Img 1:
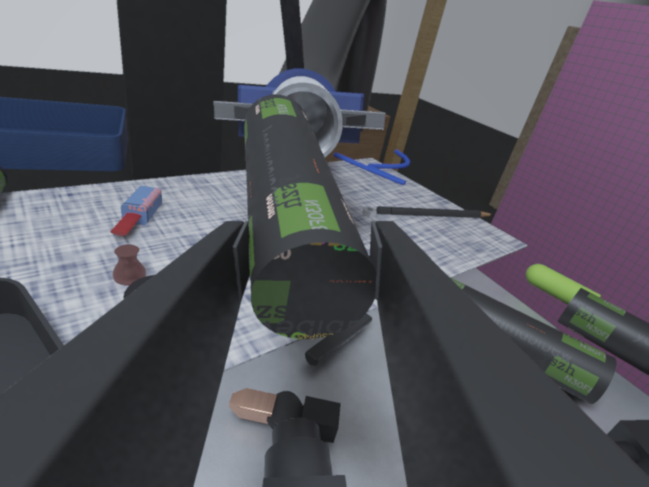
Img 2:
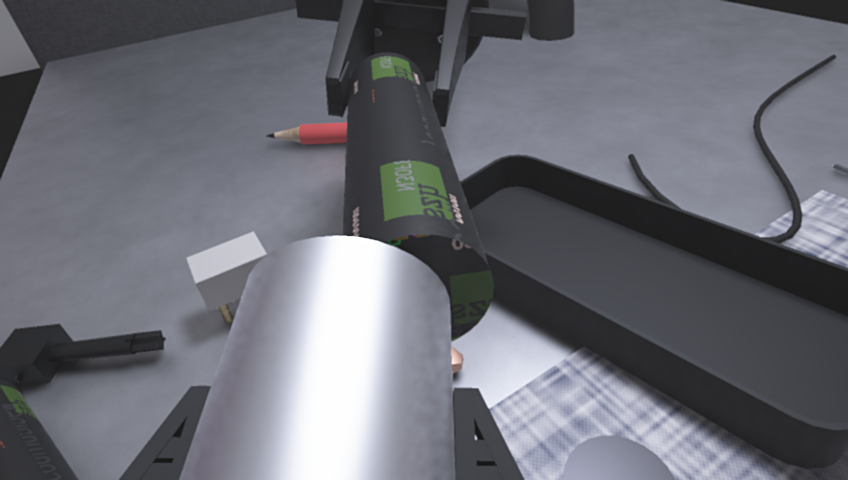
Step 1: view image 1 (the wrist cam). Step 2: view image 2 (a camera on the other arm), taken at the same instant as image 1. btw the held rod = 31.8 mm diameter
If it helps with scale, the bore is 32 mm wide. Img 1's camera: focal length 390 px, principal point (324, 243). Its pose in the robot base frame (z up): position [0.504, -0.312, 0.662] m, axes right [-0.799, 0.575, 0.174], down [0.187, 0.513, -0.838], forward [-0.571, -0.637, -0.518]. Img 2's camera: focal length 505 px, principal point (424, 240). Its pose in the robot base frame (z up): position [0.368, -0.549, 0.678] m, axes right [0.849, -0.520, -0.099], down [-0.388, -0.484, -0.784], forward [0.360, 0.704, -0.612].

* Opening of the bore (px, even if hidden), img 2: (349, 308)
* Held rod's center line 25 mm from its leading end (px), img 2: (408, 229)
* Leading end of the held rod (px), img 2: (418, 297)
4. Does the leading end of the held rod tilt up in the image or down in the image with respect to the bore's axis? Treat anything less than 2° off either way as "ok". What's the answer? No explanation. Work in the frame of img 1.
Up
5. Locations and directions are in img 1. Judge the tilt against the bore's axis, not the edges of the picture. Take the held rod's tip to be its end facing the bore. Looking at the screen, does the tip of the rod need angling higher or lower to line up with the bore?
Lower
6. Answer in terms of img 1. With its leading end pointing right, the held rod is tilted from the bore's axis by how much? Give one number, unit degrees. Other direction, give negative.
-6.2
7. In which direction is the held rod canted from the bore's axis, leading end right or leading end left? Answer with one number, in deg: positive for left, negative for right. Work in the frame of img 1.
6.2
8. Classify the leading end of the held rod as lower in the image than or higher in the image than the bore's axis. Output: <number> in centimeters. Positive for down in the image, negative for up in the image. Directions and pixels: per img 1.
0.04
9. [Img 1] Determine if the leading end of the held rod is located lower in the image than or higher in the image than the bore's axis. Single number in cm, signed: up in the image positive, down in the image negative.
-0.04
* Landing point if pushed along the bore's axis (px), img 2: (417, 313)
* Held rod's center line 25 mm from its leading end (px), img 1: (280, 145)
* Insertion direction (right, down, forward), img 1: [-0.07, -0.43, 0.90]
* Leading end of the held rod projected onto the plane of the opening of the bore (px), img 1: (276, 125)
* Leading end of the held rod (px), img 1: (276, 126)
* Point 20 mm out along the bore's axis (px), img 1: (304, 131)
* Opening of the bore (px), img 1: (303, 124)
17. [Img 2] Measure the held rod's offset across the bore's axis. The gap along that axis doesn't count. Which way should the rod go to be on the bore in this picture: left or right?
left
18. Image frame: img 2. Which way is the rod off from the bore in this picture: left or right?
right
